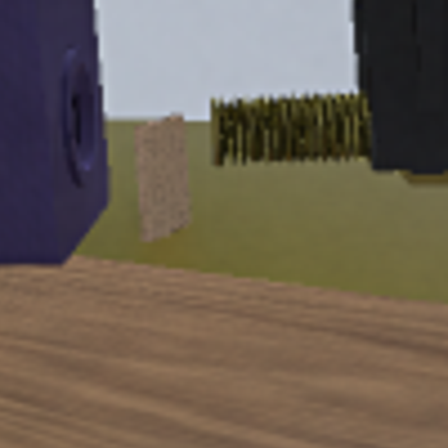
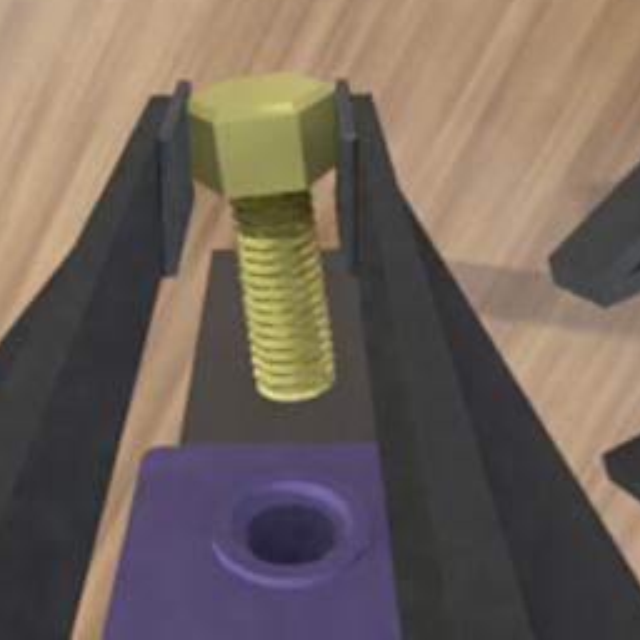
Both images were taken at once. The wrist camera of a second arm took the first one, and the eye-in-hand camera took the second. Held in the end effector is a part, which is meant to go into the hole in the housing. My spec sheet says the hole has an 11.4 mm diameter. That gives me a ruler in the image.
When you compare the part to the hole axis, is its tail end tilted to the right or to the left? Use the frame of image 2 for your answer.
left
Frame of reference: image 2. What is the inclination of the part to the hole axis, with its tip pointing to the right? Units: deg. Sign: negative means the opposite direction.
7
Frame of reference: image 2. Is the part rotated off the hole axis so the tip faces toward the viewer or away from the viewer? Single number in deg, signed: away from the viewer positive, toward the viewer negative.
-1
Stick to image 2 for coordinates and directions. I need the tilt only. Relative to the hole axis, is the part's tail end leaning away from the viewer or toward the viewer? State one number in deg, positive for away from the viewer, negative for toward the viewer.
1
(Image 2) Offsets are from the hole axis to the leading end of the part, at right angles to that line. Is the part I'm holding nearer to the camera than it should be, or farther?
It's farther than it should be.
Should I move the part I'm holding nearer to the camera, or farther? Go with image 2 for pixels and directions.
I should move it nearer.
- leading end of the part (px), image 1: (212,132)
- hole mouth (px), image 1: (84,117)
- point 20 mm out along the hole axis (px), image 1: (226,109)
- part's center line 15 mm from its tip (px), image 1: (319,127)
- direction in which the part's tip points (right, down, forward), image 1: [-0.98, 0.04, 0.18]
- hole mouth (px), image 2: (290,521)
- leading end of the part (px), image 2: (296,379)
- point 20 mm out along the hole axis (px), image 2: (289,377)
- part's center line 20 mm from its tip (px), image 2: (275,228)
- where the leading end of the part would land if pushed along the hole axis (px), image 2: (297,505)
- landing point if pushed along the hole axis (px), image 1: (85,138)
